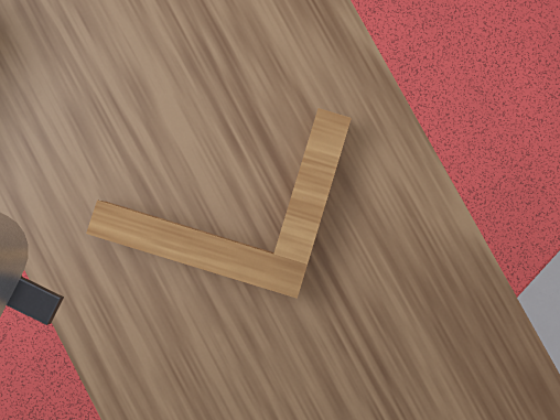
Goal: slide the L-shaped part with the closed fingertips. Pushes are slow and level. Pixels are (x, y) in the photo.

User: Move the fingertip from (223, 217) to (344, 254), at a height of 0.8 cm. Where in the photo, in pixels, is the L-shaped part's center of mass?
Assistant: (245, 222)

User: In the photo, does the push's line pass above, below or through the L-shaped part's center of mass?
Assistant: Through it

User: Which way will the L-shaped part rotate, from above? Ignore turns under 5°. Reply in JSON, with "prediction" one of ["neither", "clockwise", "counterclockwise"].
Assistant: {"prediction": "neither"}
